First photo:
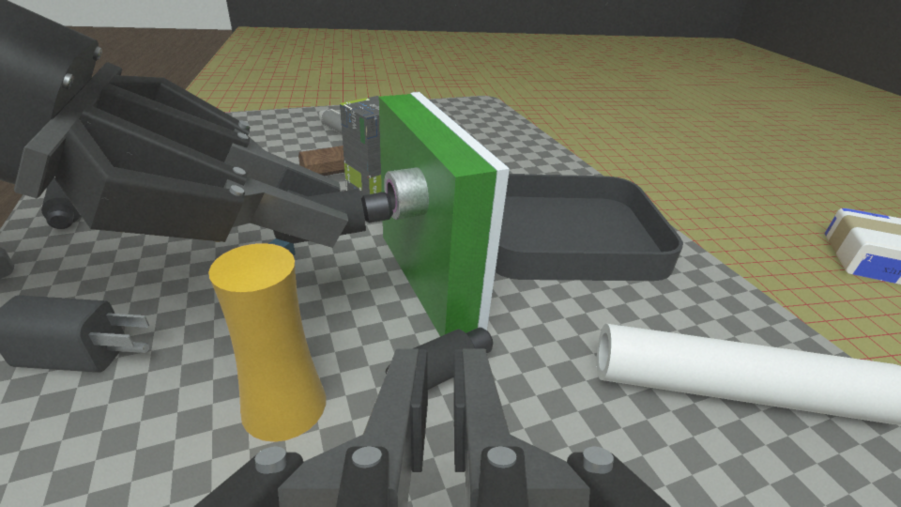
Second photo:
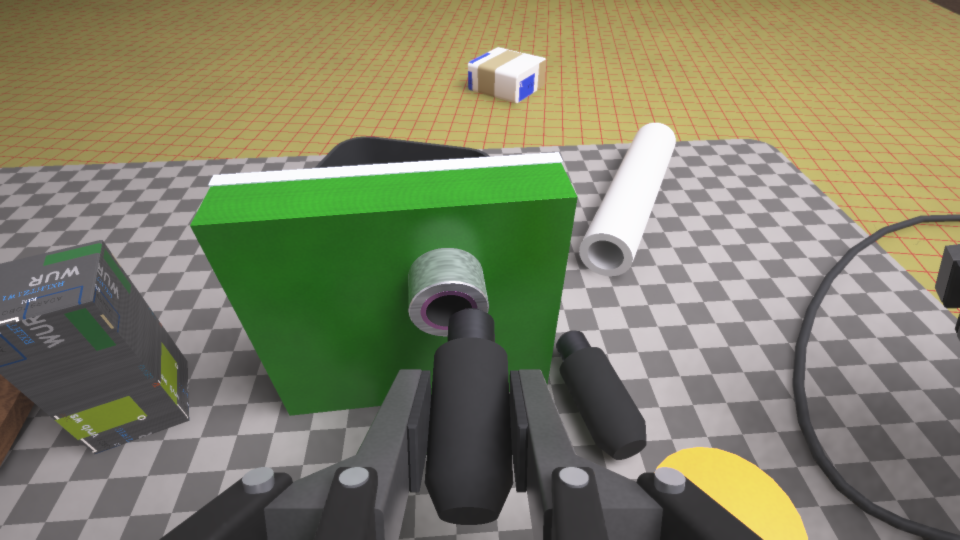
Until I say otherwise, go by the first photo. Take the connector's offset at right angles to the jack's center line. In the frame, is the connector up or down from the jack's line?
It's down from the line in the frame.
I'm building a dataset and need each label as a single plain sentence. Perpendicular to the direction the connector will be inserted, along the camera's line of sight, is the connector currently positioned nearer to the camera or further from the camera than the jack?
It is positioned nearer to the camera.
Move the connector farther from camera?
Yes
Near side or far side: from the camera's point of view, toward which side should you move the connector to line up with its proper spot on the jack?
Far side
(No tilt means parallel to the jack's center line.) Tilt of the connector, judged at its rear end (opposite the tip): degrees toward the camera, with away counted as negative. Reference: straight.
-8°
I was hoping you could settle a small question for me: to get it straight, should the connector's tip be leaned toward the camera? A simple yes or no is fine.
No
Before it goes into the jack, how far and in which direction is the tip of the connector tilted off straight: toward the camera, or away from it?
8° toward the camera
